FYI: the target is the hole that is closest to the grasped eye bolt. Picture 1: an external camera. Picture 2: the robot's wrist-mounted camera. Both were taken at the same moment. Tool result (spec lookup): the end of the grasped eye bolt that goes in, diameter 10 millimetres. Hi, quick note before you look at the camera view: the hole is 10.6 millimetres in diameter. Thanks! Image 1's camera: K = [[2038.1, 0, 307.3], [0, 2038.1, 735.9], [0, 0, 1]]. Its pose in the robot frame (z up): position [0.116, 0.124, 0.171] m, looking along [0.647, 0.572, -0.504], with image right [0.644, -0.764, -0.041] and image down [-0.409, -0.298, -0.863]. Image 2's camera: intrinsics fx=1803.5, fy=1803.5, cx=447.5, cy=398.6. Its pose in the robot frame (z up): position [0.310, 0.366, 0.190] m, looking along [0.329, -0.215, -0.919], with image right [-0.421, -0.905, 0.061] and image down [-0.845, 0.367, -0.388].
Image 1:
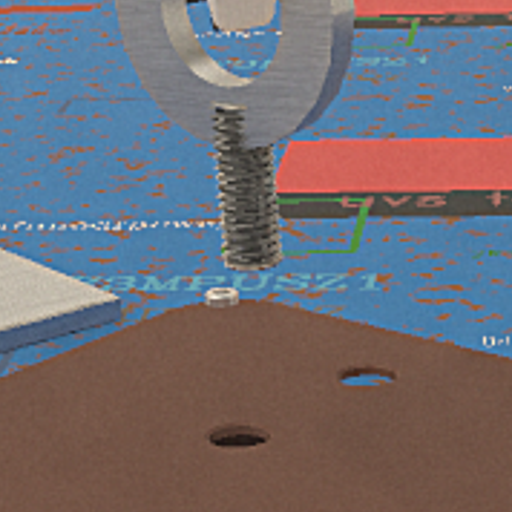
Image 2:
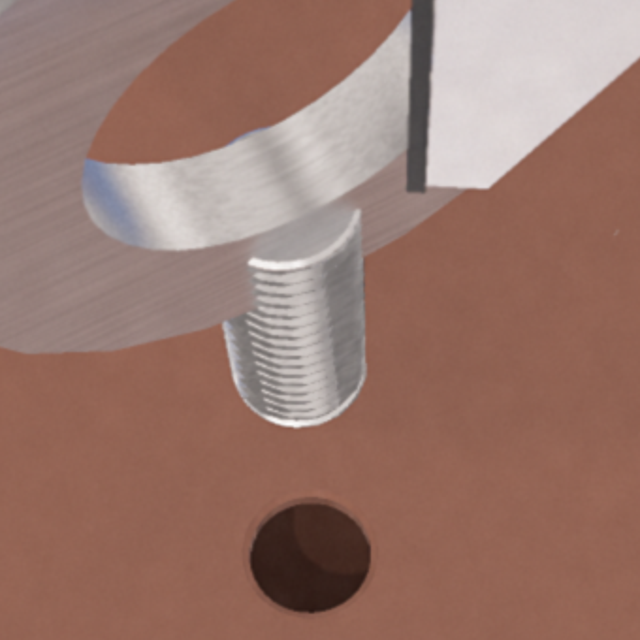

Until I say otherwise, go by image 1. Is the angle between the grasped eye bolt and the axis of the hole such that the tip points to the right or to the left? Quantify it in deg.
2° right

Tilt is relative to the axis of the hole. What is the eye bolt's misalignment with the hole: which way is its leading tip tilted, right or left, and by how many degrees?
Right, 2 degrees

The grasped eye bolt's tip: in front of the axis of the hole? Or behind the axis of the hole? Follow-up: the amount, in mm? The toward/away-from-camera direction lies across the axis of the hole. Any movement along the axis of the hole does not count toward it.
2.4 mm behind

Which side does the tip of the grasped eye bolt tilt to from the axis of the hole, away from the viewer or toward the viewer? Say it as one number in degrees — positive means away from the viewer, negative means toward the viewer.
-1

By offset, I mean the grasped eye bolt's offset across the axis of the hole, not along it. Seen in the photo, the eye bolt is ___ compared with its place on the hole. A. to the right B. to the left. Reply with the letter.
A
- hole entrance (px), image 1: (239, 434)
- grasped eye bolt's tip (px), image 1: (253, 263)
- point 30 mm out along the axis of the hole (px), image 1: (228, 262)
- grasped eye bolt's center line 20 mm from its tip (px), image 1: (243, 140)
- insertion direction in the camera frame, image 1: [0.04, 0.86, 0.50]
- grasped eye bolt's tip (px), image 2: (299, 367)
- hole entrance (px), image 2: (310, 552)
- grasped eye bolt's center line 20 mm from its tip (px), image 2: (286, 244)
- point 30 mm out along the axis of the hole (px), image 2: (306, 422)
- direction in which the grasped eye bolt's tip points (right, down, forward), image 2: [-0.04, 0.37, 0.93]
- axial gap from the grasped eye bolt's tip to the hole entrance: 28.9 mm
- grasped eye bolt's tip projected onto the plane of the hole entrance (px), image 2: (303, 500)
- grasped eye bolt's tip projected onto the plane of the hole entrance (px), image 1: (262, 427)

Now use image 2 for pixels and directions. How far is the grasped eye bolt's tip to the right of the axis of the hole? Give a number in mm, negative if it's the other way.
-0.4
